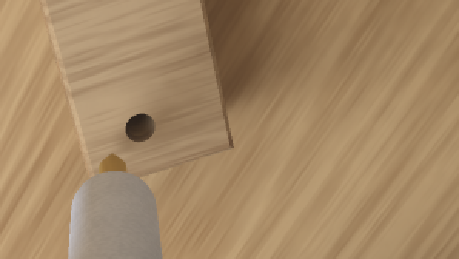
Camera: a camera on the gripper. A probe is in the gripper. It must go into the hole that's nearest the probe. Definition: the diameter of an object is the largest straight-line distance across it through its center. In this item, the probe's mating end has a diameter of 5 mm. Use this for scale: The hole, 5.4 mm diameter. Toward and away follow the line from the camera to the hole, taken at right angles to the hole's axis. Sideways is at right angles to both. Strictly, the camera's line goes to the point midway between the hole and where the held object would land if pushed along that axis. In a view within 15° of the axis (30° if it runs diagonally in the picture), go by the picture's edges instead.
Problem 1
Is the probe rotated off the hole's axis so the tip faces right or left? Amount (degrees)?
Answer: 7 degrees right

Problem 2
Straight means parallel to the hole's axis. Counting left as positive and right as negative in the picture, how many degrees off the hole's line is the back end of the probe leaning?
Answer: 7°

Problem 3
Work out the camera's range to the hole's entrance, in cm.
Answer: 19.5 cm

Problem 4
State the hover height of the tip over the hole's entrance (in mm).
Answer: 2.1

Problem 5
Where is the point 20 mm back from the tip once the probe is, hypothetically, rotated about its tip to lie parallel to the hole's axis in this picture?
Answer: (129, 196)

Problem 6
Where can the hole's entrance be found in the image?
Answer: (140, 127)

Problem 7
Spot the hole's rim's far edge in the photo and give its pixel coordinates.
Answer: (146, 140)

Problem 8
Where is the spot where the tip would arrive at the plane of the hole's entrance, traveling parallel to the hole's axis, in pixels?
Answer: (110, 151)

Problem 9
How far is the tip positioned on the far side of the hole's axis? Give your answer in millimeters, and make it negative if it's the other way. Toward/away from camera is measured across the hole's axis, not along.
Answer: 1.4

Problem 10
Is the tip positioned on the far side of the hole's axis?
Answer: Yes
